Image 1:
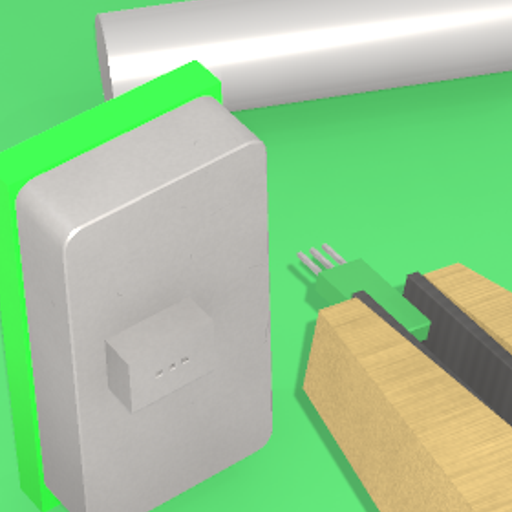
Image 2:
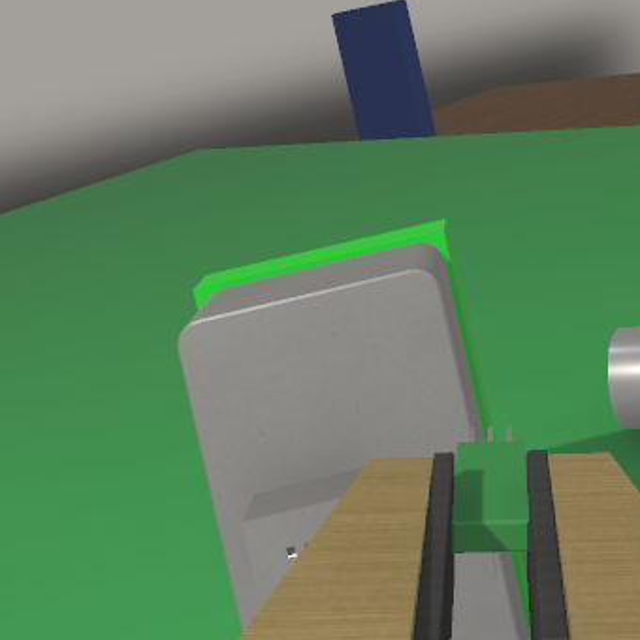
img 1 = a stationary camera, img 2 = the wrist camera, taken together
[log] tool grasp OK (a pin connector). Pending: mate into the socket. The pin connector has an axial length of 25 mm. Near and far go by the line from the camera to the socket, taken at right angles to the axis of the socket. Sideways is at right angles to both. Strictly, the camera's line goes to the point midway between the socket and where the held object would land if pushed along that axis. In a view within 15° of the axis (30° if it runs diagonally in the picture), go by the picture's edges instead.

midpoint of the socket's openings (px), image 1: (172, 366)
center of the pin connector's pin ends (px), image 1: (311, 249)
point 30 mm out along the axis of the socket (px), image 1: (285, 480)
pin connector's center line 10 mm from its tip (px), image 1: (349, 284)
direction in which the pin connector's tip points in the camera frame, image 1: [-0.58, -0.54, 0.60]
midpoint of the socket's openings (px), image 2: (309, 547)
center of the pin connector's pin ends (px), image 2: (490, 429)
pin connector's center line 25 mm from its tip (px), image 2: (490, 537)
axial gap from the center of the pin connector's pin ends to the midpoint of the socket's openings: 0.2 mm
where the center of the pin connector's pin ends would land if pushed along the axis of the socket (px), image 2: (490, 429)
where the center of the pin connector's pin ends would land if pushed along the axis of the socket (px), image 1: (310, 249)

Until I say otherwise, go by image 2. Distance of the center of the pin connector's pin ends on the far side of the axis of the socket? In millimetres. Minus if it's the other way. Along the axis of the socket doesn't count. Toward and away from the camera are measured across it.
-19.5

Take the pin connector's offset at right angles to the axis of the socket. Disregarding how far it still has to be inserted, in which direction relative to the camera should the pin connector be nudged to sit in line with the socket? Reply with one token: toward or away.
away

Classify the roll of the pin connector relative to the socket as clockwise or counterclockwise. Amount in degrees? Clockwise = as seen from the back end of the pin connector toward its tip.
clockwise, 12.5°

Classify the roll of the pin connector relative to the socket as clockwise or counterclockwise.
clockwise

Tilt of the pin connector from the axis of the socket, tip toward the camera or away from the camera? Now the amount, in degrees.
away, 0.3°

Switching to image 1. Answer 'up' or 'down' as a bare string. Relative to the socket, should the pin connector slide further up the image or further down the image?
down

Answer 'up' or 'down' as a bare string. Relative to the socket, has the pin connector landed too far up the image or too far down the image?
up
